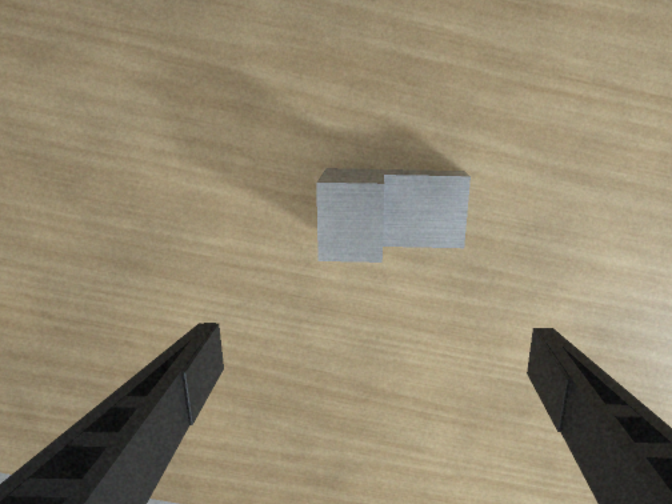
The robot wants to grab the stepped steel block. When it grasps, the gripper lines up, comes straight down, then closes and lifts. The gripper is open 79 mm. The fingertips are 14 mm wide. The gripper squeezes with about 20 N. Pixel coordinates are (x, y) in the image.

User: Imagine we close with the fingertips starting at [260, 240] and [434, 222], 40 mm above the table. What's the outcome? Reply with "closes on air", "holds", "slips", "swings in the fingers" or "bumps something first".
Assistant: closes on air
